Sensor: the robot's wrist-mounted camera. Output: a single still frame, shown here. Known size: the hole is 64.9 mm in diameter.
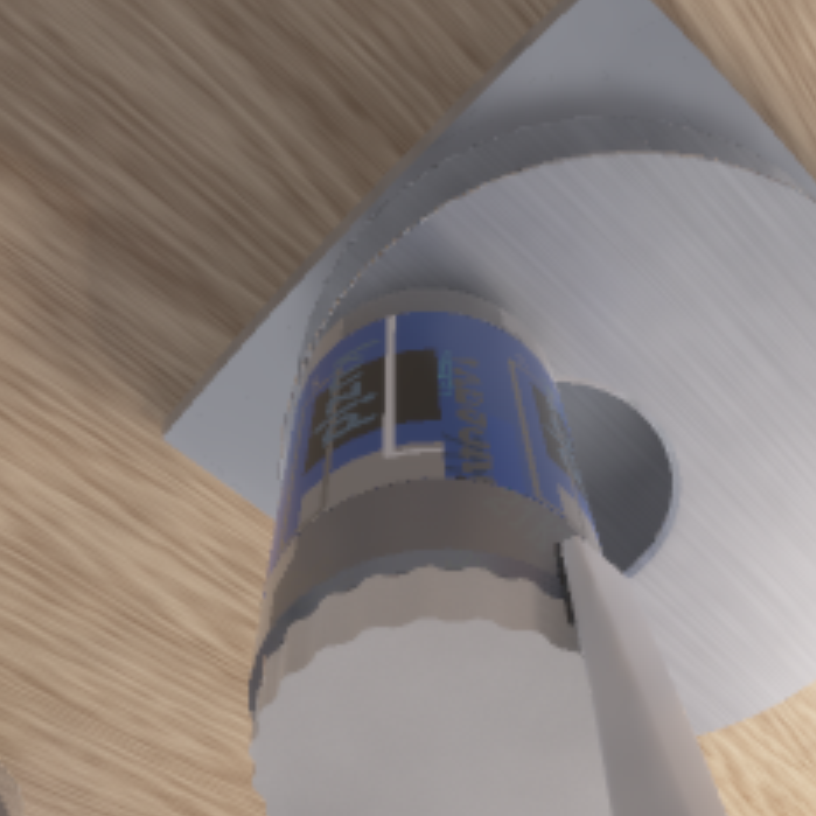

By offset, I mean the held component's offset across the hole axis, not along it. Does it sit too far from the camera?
No.
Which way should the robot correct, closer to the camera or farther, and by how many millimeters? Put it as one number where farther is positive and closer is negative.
+31.5 mm
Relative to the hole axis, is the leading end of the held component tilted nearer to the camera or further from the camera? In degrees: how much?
Nearer, 1°
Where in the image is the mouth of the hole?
(549, 497)
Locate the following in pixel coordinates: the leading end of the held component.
(427, 404)
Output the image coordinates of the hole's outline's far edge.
(558, 599)
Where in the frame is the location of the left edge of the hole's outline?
(424, 512)
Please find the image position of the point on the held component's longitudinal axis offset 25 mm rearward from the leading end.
(430, 454)
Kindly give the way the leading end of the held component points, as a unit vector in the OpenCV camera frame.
[0.00, -0.66, 0.75]
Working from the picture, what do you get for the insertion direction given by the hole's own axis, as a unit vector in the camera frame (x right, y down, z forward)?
[0.01, -0.65, 0.76]
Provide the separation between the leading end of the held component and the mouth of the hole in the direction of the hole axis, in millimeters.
2.5 mm
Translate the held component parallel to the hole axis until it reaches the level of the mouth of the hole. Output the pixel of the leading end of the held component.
(427, 400)
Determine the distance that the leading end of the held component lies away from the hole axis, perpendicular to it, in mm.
41.6 mm
